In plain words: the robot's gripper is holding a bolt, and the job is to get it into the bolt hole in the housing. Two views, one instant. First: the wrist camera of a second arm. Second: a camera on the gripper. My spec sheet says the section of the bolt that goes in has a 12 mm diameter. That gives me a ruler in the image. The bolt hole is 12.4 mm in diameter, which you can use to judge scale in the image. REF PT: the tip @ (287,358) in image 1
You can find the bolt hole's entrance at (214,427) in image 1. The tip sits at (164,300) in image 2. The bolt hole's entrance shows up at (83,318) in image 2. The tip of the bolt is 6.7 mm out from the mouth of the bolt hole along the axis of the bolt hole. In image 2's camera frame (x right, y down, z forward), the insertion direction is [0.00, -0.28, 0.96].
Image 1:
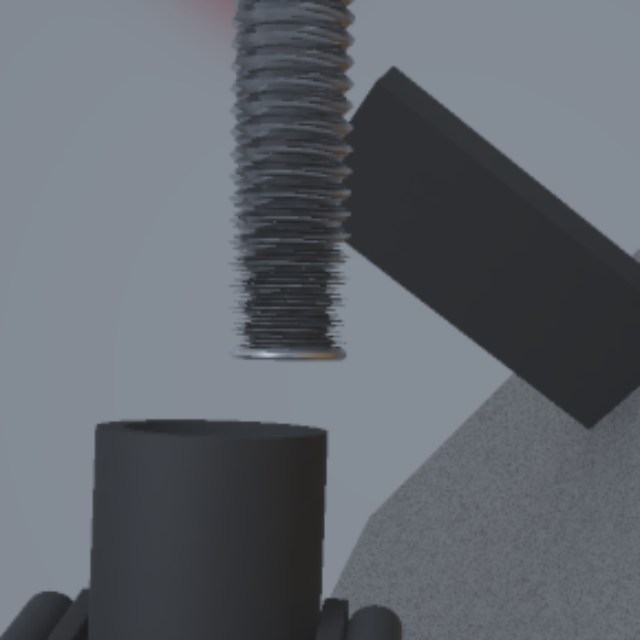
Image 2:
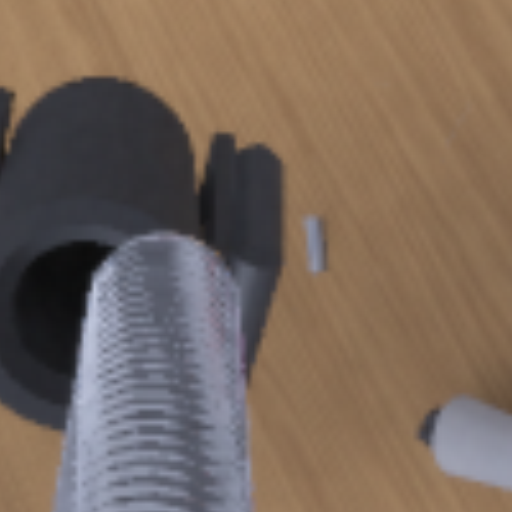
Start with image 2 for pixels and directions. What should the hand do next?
Shift the bolt 6.5 mm left and 4.3 mm to the far side. Then push it straight in.
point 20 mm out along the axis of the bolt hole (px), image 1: (223,212)
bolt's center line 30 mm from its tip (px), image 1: (293,49)
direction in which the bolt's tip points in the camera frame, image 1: [-0.02, 1.00, 0.04]
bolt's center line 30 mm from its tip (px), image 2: (155,472)
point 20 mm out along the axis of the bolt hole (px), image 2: (72,413)
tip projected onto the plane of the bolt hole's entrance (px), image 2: (163,273)
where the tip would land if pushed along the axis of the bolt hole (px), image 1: (285,426)
